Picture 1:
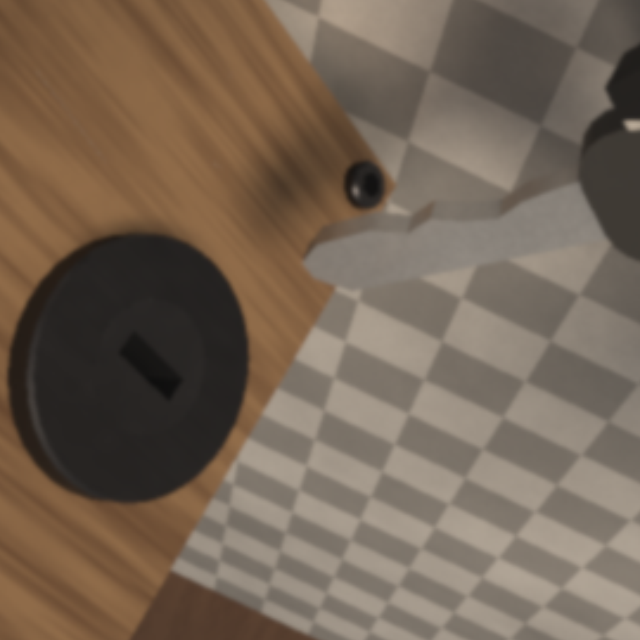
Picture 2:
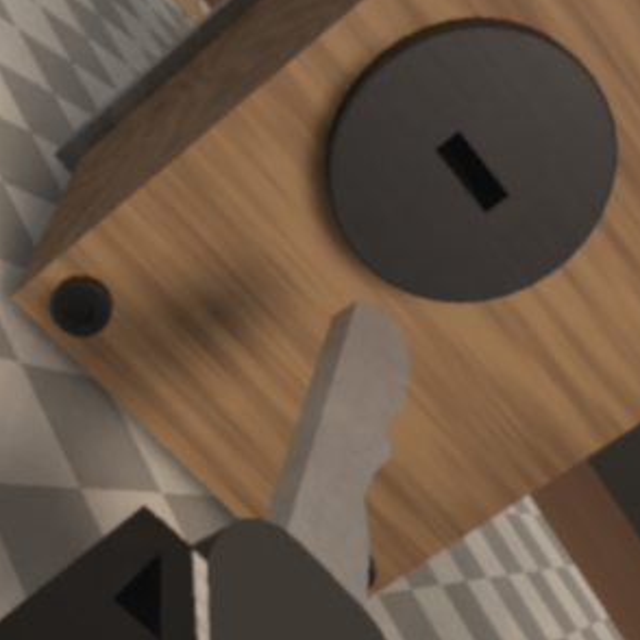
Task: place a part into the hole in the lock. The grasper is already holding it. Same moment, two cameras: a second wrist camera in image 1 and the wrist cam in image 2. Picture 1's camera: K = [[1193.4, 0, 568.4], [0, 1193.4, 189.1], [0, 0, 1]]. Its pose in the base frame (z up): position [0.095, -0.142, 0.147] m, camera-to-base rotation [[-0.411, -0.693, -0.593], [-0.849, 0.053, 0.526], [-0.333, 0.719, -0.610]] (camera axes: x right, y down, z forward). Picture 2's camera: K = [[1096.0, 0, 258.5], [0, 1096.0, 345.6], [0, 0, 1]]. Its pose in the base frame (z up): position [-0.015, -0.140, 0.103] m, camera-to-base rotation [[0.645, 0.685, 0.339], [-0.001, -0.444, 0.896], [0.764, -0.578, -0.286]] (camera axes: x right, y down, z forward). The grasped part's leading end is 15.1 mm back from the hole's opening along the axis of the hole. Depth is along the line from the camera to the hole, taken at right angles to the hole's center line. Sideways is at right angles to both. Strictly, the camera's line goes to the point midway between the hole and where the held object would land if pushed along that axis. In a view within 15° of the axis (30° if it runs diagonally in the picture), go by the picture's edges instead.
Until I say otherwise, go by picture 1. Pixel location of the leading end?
(311, 261)

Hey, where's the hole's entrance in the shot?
(151, 366)

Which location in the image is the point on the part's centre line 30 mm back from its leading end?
(567, 206)

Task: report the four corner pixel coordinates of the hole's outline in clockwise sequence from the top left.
(133, 330), (183, 379), (168, 401), (117, 352)

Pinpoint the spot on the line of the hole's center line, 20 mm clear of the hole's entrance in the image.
(285, 371)

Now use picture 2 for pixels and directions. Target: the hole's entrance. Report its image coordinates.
(472, 172)

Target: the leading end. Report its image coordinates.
(379, 324)

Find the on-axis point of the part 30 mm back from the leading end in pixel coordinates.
(318, 554)

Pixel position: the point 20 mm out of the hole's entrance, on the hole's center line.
(514, 245)

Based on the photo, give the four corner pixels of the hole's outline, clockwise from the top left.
(434, 149), (459, 130), (509, 195), (485, 213)

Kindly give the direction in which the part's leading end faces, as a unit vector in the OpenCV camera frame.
[0.23, -0.54, 0.81]

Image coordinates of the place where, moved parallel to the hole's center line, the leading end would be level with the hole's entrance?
(365, 262)

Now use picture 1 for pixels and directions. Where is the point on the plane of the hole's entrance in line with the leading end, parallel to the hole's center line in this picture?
(214, 263)

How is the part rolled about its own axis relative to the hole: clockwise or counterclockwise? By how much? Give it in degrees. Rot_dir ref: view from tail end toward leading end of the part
counterclockwise, 1°

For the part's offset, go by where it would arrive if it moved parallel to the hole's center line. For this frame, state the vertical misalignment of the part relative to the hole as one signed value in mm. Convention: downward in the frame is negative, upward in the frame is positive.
+11.4 mm

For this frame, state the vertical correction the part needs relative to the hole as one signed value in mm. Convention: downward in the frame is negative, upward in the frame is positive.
-11.4 mm

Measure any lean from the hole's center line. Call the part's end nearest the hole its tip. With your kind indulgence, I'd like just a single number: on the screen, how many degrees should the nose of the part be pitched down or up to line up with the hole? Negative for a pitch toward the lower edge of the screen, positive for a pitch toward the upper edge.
+10°

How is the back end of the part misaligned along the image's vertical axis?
Tilted up

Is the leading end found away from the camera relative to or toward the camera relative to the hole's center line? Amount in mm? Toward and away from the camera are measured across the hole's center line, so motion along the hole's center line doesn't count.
away, 8.3 mm

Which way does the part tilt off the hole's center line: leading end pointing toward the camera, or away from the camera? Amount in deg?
toward, 12°

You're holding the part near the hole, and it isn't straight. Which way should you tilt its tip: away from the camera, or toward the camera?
away
